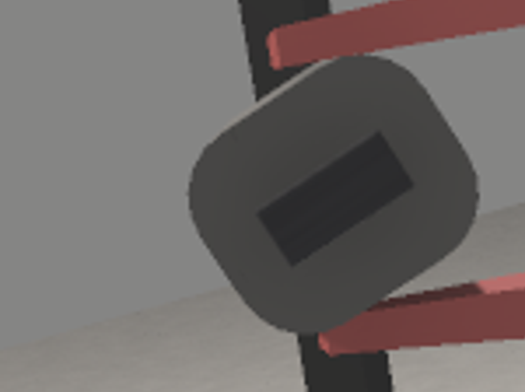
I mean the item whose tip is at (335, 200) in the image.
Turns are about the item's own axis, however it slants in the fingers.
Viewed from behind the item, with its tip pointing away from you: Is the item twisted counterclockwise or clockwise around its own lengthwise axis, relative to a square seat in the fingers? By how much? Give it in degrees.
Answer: Clockwise, 24 degrees
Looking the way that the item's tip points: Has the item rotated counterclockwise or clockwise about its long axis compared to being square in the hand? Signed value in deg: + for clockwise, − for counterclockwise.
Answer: 24
